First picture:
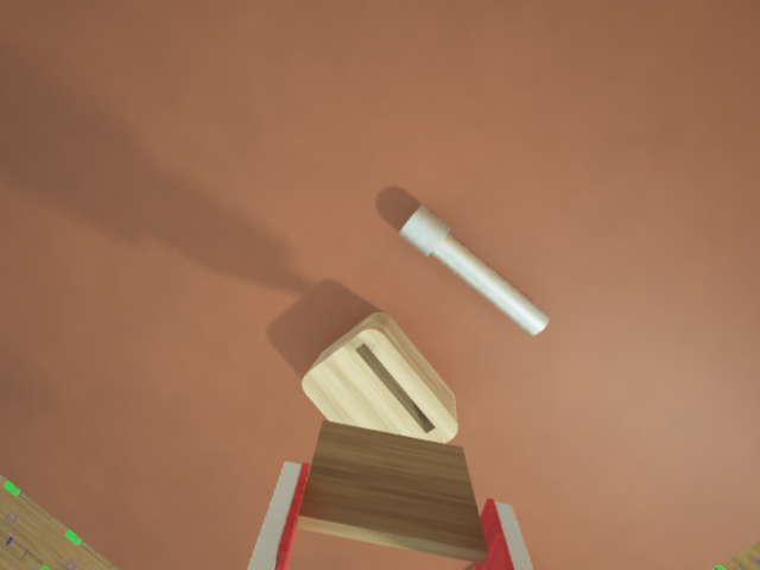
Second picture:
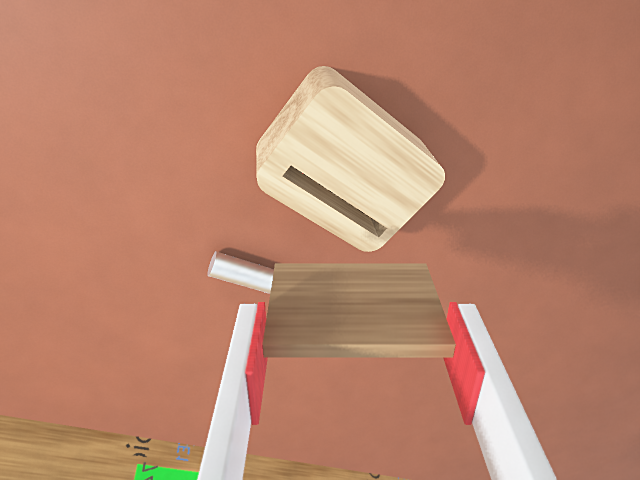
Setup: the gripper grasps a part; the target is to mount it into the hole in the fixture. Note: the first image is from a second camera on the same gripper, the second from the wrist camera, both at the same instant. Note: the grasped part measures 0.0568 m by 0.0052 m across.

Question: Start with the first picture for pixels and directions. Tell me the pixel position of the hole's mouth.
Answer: [395, 389]
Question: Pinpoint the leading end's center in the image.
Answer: [391, 438]
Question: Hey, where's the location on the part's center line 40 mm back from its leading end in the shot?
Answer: [391, 529]
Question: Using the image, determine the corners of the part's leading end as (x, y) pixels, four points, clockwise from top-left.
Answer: [322, 419], [462, 446], [459, 456], [321, 429]
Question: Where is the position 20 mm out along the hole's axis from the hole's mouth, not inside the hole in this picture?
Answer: [391, 409]
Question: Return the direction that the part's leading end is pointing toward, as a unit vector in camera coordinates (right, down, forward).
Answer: [0.06, -0.33, 0.94]
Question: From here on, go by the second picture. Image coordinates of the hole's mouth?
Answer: [337, 203]
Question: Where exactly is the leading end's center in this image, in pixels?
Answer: [350, 268]
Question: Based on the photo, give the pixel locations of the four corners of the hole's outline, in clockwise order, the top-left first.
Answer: [290, 165], [387, 228], [378, 237], [282, 176]
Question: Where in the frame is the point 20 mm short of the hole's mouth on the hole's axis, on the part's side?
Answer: [345, 228]
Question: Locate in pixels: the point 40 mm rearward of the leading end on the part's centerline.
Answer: [357, 343]
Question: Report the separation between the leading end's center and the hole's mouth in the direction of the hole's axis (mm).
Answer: 44.4 mm
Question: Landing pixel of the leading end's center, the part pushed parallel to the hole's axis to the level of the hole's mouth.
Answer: [333, 207]
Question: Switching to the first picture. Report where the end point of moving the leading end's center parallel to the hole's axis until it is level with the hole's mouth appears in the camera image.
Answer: [400, 386]
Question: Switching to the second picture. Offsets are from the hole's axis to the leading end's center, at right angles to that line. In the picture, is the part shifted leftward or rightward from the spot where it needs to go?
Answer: It's shifted leftward.
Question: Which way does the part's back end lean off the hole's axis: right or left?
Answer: Left
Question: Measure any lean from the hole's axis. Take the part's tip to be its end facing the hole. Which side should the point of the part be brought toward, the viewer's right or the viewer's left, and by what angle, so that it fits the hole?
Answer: The viewer's left, 6°
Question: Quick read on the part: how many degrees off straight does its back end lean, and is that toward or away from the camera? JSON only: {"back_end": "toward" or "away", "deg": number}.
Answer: {"back_end": "toward", "deg": 7}
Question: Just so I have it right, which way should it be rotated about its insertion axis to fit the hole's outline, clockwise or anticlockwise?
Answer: Clockwise
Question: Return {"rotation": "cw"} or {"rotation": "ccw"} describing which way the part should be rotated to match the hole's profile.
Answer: {"rotation": "cw"}
